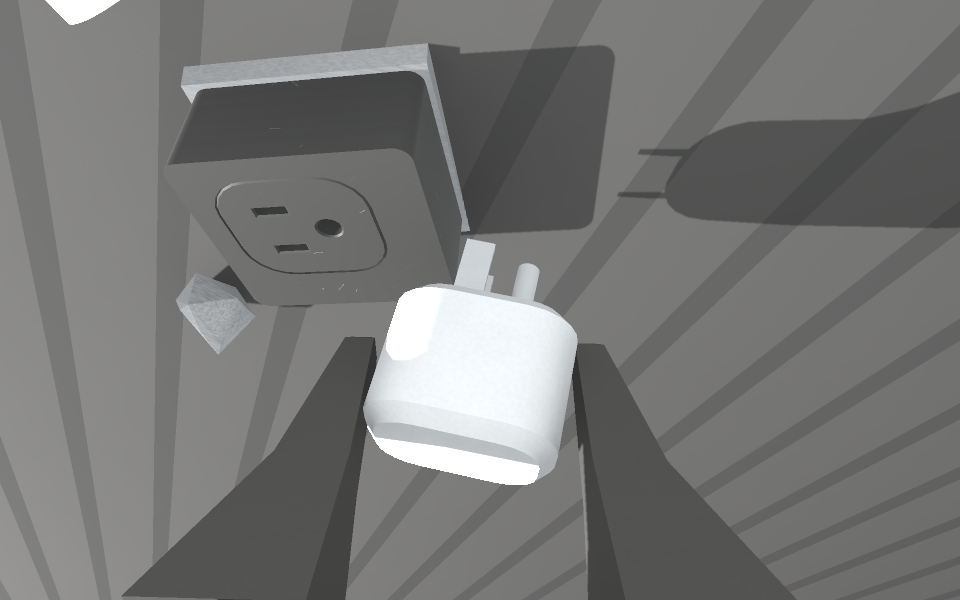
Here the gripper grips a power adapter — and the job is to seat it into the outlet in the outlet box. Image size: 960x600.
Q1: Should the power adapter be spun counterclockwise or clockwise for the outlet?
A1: Counterclockwise

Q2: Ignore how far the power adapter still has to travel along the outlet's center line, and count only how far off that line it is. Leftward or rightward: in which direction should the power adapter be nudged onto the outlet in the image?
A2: Leftward

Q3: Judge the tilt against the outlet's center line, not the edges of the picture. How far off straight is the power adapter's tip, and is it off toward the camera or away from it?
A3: 4°, toward the camera

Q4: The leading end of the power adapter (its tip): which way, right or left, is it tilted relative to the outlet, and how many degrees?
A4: Right, 9°

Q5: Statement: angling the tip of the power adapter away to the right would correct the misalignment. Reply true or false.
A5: false
